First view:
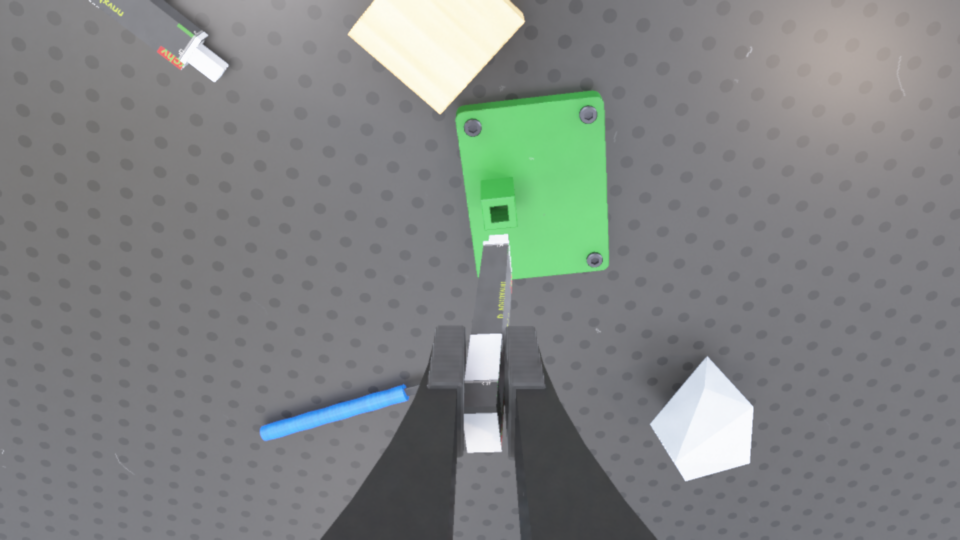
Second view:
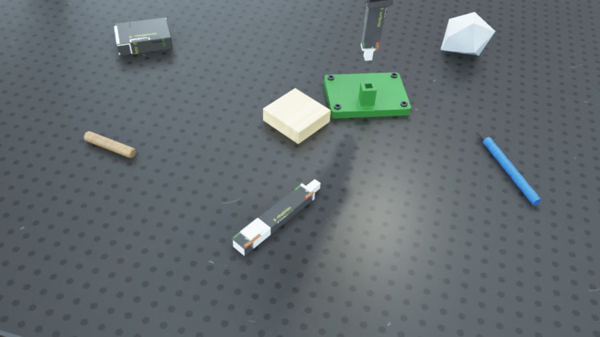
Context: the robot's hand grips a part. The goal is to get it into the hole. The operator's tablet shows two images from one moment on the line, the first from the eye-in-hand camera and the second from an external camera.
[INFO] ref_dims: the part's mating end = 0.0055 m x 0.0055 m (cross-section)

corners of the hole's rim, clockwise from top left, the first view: [489, 206], [507, 204], [509, 221], [491, 223]
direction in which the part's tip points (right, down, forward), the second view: [-0.04, 0.64, 0.77]
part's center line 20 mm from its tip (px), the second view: [371, 37]
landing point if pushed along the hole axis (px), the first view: [497, 202]
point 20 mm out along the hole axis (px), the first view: [500, 242]
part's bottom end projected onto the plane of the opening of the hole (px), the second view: [363, 86]
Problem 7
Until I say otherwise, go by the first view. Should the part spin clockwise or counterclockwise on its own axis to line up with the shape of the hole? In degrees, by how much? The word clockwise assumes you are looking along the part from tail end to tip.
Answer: 1° counterclockwise
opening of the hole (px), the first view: [499, 214]
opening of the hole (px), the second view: [368, 85]
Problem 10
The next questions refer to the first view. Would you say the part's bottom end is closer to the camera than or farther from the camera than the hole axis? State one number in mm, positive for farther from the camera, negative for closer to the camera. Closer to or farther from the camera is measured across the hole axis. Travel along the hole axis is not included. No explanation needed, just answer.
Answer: -4.2
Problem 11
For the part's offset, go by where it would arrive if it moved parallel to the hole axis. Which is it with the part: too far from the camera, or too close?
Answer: Too close to the camera, 4.2 mm.
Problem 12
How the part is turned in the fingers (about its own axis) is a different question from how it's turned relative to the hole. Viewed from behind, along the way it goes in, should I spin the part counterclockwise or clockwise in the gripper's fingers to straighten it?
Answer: clockwise
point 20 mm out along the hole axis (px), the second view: [371, 65]
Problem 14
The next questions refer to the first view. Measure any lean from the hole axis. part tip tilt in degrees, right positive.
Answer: 4
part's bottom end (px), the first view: [499, 242]
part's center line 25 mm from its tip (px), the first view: [495, 287]
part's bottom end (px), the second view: [367, 58]
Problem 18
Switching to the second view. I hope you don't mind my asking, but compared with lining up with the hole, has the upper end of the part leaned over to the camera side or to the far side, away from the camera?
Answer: Camera side
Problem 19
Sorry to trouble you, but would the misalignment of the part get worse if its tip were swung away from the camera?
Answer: Yes
